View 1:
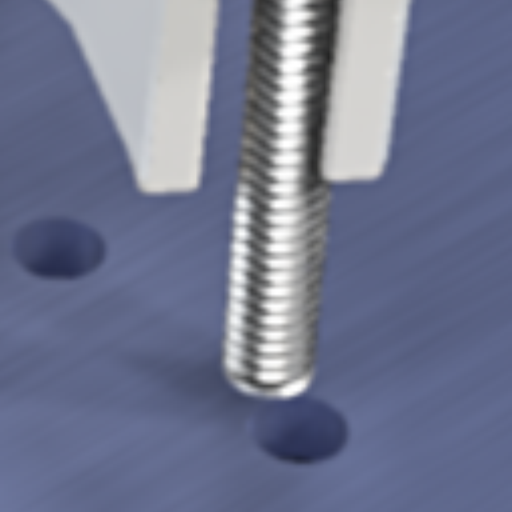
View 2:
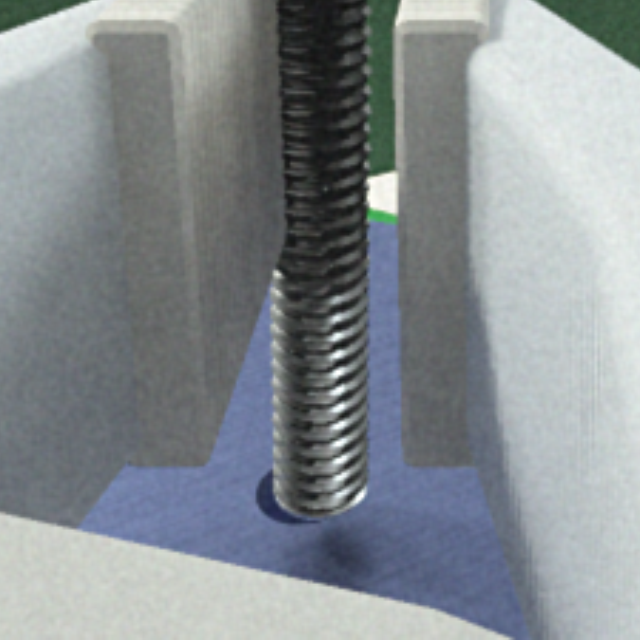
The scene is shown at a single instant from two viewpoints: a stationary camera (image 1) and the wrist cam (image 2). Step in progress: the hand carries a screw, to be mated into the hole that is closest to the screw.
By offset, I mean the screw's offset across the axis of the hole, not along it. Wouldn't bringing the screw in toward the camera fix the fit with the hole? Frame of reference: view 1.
Yes
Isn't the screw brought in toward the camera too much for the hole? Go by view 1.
No
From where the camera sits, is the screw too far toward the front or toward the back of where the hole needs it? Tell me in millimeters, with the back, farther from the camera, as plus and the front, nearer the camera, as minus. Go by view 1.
+3.3 mm
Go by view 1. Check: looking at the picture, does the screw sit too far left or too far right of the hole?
Too far left
